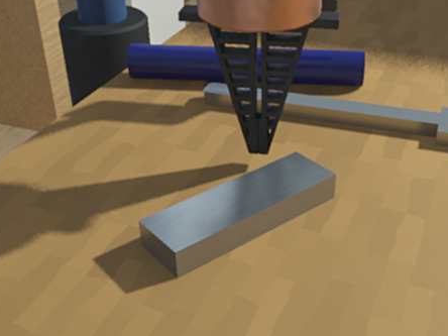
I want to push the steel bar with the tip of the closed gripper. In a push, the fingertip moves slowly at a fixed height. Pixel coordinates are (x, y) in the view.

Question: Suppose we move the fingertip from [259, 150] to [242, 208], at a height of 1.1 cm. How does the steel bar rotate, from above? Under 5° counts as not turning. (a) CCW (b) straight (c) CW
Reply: c
